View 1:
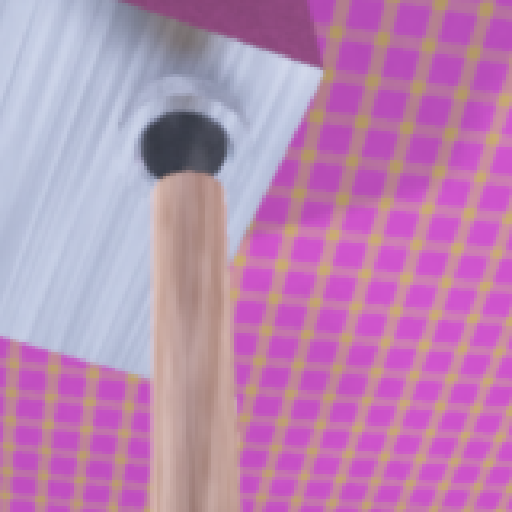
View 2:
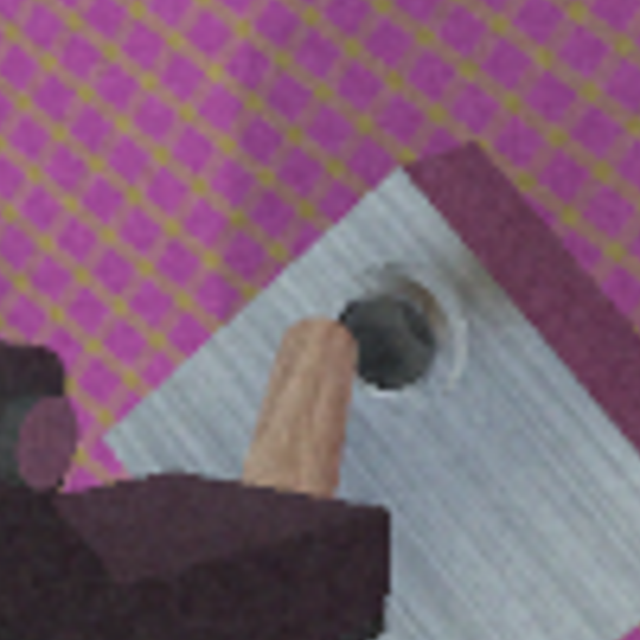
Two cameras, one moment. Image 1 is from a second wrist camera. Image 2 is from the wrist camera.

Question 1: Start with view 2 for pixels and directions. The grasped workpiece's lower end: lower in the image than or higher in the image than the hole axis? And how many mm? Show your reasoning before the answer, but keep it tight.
Tip at (317, 353), hole at (384, 344)
Gap along the axis ≈ 15.3 mm
Pushed straight in, it lands at (363, 326)
Its miss has a component of 16.9 px toward the top of the picture
Scale that way ≈ 8.07 px/mm
Offset = 16.9 / 8.07 = 2.1 mm
Final answer: 2.1 mm higher
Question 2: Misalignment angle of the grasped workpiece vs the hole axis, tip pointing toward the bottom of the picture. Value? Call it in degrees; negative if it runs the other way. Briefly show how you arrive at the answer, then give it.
Tip at (317, 353)
30 mm back along its center line: (292, 467)
If it were straight, that would be at (202, 422)
The difference has a component of 40.0 px toward the bottom of the picture
At about 10.26 px/mm, that's 40.0 / 10.26 = 3.9 mm
Its back end leans asin(3.9 / 30) = 7° that way, so its tip points toward the top of the picture
Final answer: -7
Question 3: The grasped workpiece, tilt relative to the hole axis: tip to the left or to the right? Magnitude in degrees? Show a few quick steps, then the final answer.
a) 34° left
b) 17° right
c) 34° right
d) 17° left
Tip at (317, 353)
30 mm back along its center line: (292, 467)
If it were straight, that would be at (202, 422)
The difference has a component of 83.7 px to the right
At about 9.59 px/mm, that's 83.7 / 9.59 = 8.7 mm
Its back end leans asin(8.7 / 30) = 17° that way, so its tip points to the left
Final answer: d
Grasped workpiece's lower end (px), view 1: (188, 195)
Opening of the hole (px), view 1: (183, 153)
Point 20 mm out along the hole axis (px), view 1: (183, 240)
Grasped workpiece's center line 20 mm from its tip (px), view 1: (192, 336)
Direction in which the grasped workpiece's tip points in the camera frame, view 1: [-0.02, -0.76, 0.65]
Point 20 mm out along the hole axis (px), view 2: (324, 383)
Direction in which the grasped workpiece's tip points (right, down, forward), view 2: [0.04, -0.18, 0.98]
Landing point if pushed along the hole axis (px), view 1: (188, 131)
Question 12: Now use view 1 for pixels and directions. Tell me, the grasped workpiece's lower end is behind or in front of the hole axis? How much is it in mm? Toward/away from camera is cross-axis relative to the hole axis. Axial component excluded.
3.4 mm in front
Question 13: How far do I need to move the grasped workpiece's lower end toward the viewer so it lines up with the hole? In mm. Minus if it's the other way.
-3.4
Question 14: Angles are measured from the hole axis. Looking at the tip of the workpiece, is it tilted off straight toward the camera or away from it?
Toward
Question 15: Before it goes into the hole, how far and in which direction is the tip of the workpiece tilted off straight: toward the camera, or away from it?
19° toward the camera
